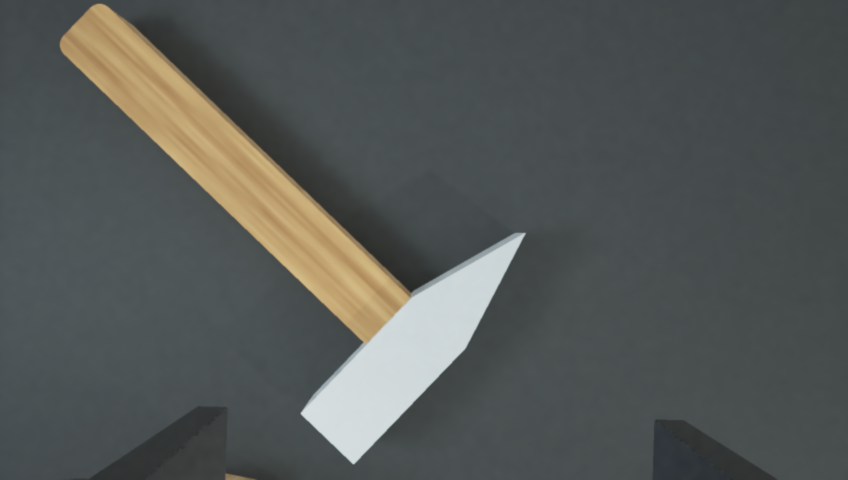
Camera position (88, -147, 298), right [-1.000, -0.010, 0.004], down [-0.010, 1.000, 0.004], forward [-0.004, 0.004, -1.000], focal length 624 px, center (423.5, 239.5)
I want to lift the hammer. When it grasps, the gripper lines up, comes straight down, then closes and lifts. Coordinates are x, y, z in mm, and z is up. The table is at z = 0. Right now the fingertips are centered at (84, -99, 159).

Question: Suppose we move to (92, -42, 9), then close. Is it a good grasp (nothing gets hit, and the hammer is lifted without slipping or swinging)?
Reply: No.
